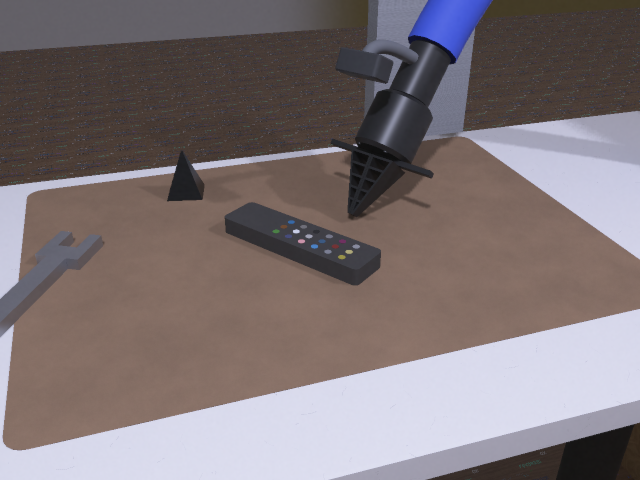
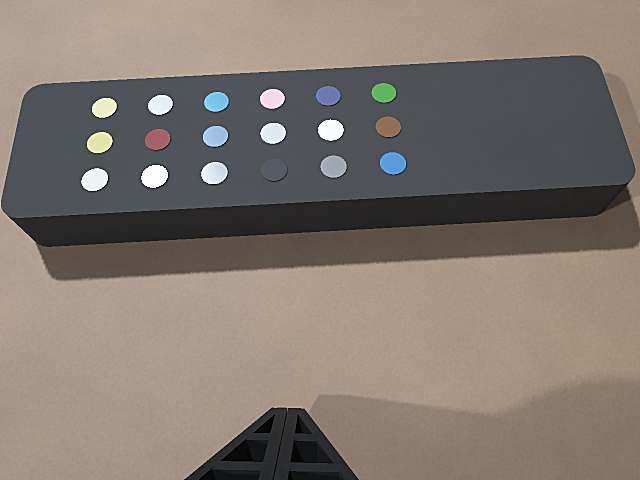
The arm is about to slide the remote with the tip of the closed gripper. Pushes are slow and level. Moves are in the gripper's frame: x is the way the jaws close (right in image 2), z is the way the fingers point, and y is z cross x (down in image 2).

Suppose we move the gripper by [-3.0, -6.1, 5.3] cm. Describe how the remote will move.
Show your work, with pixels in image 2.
The push goes from [288, 426] to [199, 140].
In image 2, it goes mostly up.
The center of mass is at [317, 149].
The push's line passes left of the center of mass.
Pushing up, left of the center of mass, turns it clockwise.
Answer: It slides, and turns clockwise by about 20° (seen from above).
